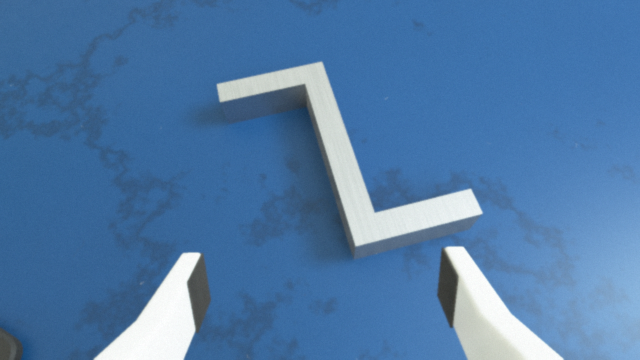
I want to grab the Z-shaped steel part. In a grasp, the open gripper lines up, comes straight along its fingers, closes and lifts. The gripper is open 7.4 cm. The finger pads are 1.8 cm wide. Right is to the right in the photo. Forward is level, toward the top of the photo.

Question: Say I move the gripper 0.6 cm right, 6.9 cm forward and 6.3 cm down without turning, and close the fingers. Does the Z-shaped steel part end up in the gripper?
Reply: No
